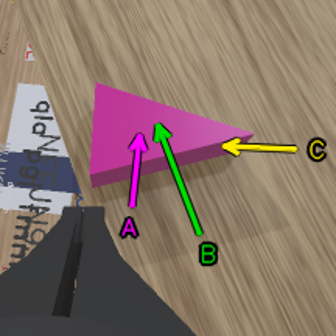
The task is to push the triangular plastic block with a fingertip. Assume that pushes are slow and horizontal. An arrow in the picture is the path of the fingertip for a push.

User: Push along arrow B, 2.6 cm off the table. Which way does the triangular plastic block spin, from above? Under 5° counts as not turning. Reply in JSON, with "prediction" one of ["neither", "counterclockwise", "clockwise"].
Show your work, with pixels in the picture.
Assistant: The push goes from (199, 233) to (158, 126).
In the picture, it goes mostly up.
The center of mass is at (144, 138).
The push's line passes right of the center of mass.
Pushing up, right of the center of mass, turns it counterclockwise.
Answer: {"prediction": "counterclockwise"}
